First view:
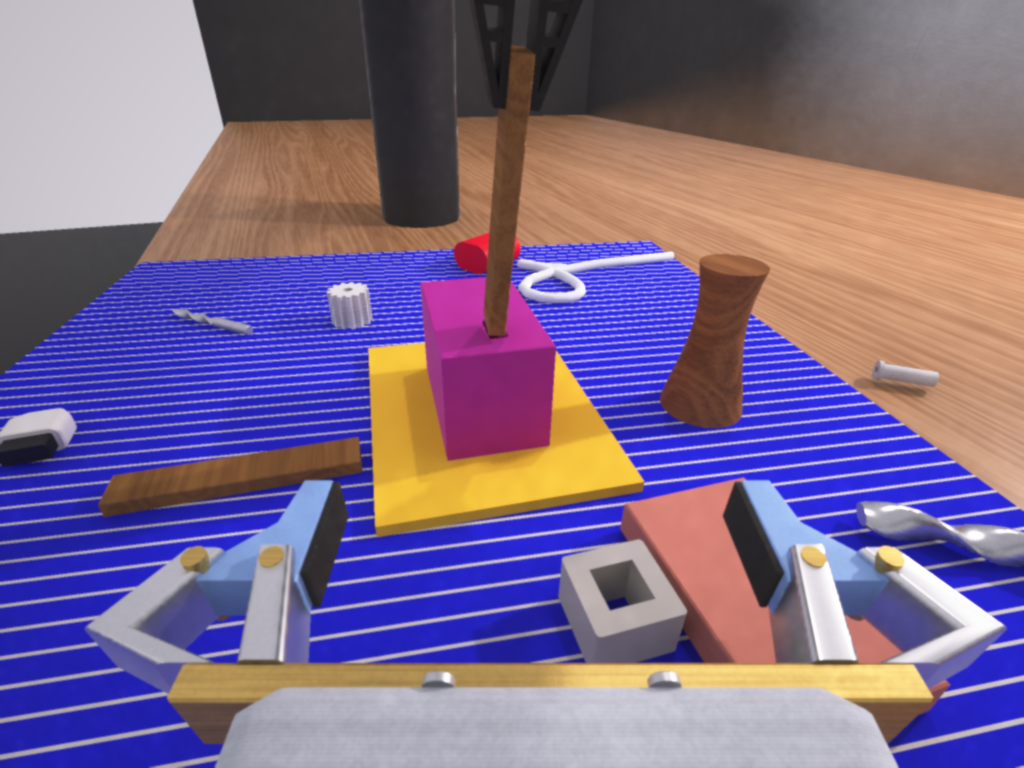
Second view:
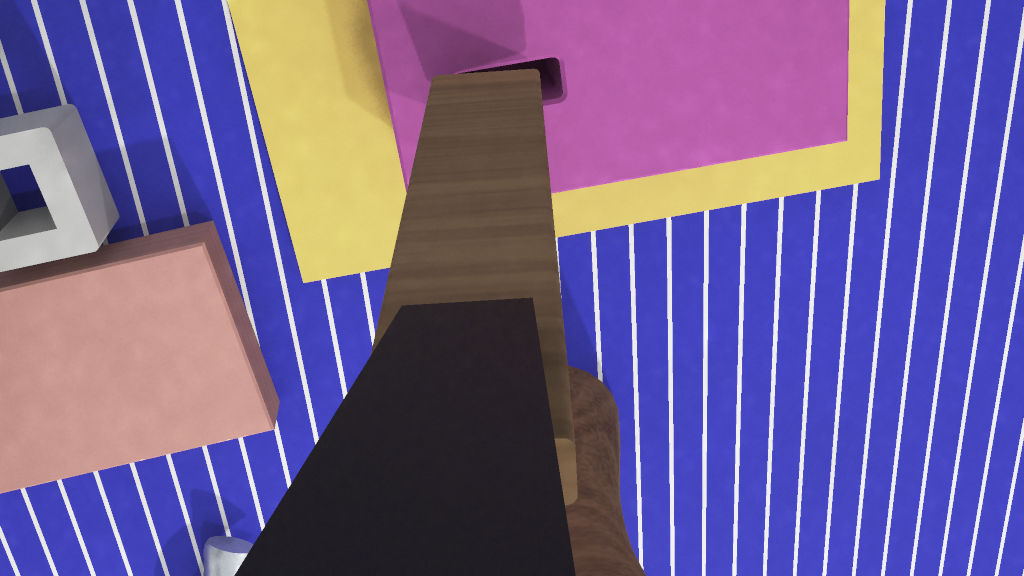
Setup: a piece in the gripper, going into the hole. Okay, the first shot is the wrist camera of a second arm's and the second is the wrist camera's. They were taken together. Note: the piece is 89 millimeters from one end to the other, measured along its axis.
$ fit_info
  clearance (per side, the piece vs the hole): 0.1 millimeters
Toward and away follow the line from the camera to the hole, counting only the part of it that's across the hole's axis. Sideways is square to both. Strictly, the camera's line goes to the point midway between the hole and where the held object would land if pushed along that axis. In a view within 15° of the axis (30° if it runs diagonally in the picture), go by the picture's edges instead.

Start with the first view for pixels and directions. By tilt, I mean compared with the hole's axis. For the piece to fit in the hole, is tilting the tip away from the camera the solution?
No
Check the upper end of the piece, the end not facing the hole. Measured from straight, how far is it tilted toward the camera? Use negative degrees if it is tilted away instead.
6.3°
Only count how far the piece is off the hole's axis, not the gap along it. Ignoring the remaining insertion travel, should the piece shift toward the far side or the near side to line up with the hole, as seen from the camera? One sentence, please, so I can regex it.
It should shift toward the far side.
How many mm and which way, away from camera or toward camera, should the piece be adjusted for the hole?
4.0 mm away from the camera.
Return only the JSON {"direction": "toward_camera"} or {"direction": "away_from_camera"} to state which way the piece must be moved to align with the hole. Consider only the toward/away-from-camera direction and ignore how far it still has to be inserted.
{"direction": "away_from_camera"}
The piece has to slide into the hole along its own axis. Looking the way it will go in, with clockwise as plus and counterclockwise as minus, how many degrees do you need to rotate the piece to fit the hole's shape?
-4.0°
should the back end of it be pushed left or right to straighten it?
left
